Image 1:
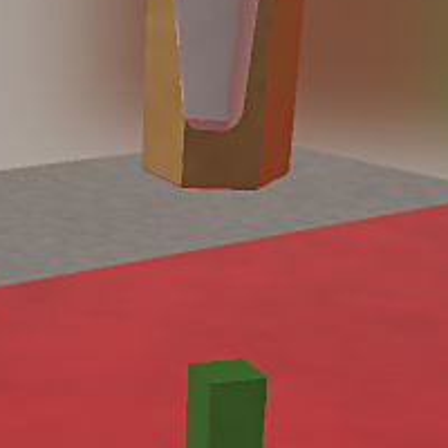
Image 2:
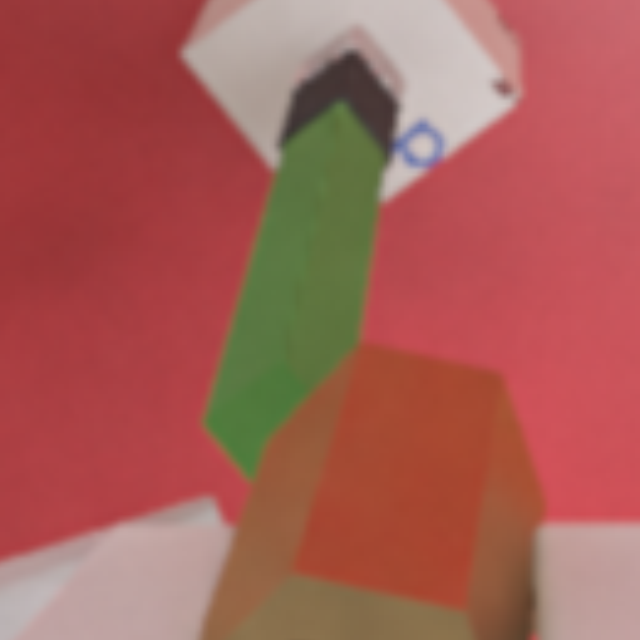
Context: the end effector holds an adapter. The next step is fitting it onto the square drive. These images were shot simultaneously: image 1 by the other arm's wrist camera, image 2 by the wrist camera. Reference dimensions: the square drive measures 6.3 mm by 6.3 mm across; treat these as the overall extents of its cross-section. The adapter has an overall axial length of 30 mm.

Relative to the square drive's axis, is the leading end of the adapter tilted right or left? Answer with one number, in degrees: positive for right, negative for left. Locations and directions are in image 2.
3.0
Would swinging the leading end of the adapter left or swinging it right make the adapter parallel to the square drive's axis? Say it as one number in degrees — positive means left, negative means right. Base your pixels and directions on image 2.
3.0
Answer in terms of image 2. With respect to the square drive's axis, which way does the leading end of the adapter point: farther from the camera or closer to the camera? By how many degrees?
2.0° closer
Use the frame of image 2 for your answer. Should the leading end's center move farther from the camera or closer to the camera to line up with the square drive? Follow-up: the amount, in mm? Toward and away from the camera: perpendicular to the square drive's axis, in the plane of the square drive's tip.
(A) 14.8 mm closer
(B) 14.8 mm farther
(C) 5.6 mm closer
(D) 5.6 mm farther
D
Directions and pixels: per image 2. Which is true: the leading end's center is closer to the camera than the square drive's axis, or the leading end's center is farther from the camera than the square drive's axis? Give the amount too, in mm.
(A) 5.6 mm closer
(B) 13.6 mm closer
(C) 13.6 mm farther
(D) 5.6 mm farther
A
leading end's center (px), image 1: (215, 172)
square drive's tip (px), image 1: (227, 370)
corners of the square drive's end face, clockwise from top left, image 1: (186, 363), (243, 358), (269, 377), (210, 383)
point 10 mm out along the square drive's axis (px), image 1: (232, 273)
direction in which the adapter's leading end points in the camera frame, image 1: [-0.04, 0.88, 0.46]
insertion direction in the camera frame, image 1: [-0.03, 0.91, 0.41]
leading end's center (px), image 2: (407, 468)
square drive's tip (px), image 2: (274, 431)
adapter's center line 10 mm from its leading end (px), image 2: (390, 543)
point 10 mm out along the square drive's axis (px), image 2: (260, 491)
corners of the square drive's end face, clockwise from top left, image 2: (198, 421), (283, 359), (349, 440), (265, 501)
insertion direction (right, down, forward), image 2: [0.00, -0.21, 0.98]
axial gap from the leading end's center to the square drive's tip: 18.0 mm
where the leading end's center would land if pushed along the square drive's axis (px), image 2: (416, 361)
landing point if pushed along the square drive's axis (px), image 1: (206, 341)
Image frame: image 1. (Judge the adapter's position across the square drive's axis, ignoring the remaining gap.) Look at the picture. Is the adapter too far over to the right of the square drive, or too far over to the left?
left
